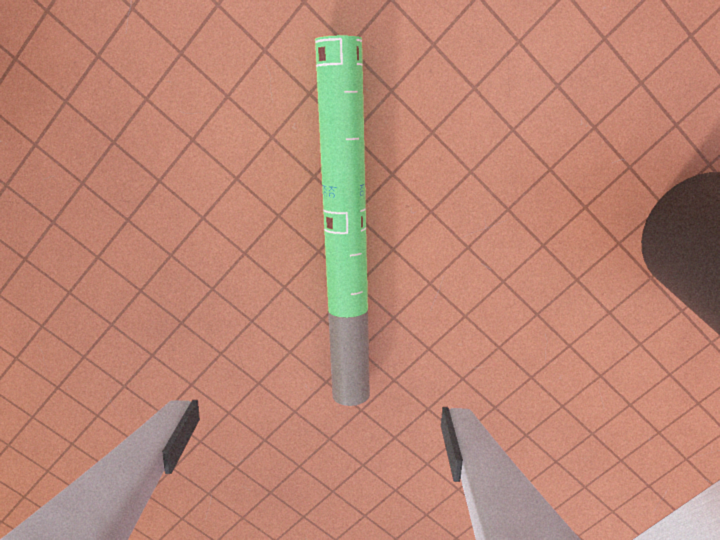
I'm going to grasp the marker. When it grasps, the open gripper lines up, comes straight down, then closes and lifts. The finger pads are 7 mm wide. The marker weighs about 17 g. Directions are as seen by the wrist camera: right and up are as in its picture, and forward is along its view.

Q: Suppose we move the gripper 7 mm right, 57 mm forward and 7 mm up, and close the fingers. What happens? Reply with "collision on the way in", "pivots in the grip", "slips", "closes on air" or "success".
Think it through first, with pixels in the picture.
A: Open fingertips: (263, 349) and (434, 354)
Their height above the table: 20 mm
Way in: clear.
Between the pads: nothing. They close 4 mm short of it.
Answer: closes on air
